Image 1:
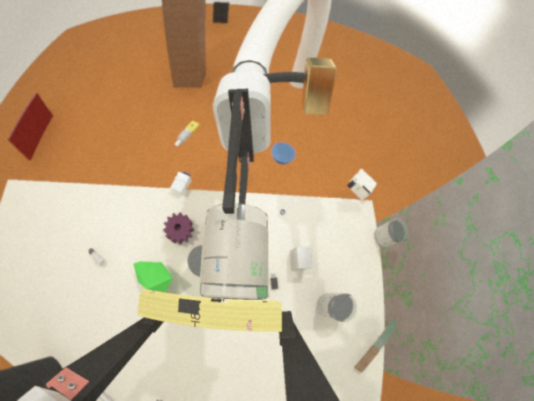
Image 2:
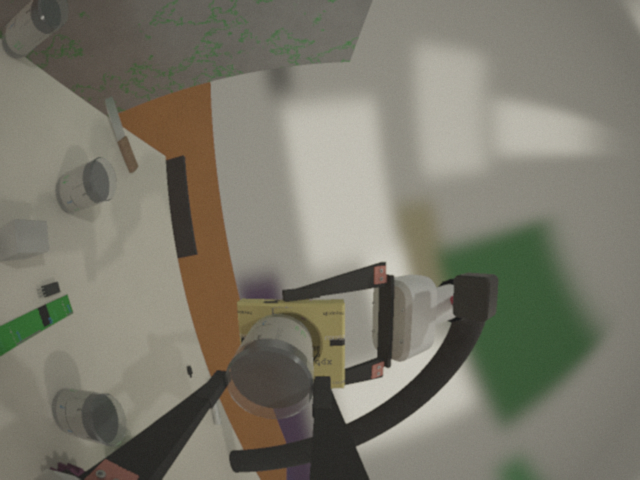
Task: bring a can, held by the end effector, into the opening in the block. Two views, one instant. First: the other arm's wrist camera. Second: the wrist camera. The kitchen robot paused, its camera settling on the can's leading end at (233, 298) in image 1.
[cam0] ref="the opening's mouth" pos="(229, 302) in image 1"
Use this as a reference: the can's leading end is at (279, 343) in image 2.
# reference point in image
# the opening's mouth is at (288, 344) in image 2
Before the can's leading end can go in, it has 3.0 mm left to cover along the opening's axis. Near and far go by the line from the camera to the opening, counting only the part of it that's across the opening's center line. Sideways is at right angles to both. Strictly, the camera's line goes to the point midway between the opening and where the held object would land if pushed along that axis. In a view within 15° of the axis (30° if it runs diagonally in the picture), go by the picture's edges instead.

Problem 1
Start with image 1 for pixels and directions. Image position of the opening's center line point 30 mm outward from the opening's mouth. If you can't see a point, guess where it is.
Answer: (231, 262)
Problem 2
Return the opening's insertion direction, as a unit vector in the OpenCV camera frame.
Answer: [0.00, 0.86, -0.51]
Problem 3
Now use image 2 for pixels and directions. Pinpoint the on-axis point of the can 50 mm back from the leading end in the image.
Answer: (272, 373)
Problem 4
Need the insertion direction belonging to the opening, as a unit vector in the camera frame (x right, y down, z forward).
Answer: [0.01, 0.02, 1.00]
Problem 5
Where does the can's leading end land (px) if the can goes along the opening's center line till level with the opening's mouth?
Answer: (280, 341)
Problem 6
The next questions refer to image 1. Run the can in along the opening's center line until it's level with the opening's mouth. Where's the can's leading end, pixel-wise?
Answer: (233, 302)
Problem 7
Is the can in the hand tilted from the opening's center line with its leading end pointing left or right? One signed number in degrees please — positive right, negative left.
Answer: 1
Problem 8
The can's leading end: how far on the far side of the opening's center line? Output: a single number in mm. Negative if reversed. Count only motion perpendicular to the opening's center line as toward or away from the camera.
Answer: 5.7
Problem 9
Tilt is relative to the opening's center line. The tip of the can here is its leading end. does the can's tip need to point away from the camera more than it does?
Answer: no
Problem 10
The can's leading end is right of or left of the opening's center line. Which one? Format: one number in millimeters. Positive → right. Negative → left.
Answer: 2.8
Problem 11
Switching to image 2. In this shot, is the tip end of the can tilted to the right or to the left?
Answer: It's tilted to the left.
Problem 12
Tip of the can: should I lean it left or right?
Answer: Right.
